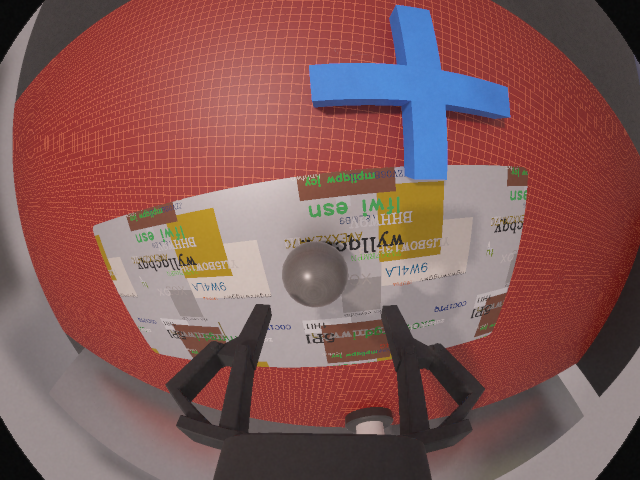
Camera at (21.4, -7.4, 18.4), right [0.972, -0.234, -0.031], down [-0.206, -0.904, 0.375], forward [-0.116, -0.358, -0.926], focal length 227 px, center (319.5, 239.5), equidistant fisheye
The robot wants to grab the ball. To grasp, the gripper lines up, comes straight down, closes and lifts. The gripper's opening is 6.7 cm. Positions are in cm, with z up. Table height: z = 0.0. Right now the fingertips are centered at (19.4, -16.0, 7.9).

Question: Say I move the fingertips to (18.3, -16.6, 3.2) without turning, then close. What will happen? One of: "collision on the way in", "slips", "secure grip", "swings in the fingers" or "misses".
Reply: secure grip

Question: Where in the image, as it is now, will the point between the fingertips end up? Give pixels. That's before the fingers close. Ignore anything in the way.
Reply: (315, 281)

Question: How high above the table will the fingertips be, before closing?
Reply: 3.2 cm

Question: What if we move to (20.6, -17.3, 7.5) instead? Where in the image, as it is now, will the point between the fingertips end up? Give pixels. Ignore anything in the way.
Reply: (349, 320)

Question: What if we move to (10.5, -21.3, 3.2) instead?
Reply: (250, 333)

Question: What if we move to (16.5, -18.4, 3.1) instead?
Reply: (299, 302)

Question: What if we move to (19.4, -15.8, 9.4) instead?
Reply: (324, 328)

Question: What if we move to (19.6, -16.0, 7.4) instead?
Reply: (329, 306)

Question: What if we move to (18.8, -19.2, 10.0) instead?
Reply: (327, 373)

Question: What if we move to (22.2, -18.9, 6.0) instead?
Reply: (372, 317)

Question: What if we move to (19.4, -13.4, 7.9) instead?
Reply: (315, 275)
